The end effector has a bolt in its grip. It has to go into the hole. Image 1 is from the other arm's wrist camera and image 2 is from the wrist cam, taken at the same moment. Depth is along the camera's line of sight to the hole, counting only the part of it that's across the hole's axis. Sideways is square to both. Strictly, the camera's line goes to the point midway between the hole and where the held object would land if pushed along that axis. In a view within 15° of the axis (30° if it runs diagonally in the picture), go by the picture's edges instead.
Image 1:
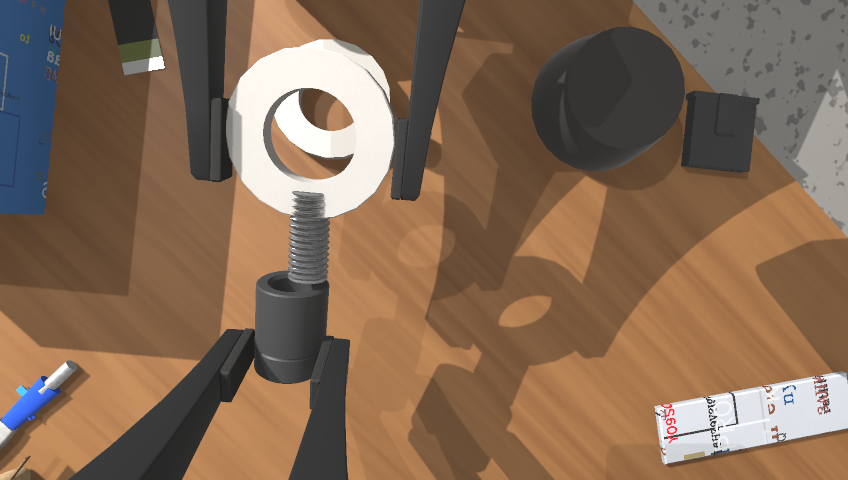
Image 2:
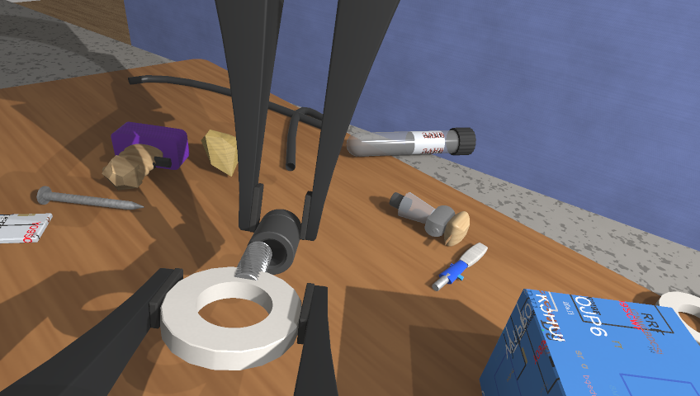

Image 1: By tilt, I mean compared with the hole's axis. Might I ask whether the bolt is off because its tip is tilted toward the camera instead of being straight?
Yes

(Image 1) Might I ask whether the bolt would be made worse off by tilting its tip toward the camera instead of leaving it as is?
Yes

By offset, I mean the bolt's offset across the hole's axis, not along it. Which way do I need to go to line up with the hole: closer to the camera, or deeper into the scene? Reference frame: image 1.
Deeper into the scene.

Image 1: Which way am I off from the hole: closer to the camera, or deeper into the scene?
Closer to the camera.

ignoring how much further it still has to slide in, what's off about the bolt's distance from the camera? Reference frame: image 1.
it's too close

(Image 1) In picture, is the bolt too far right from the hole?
Yes
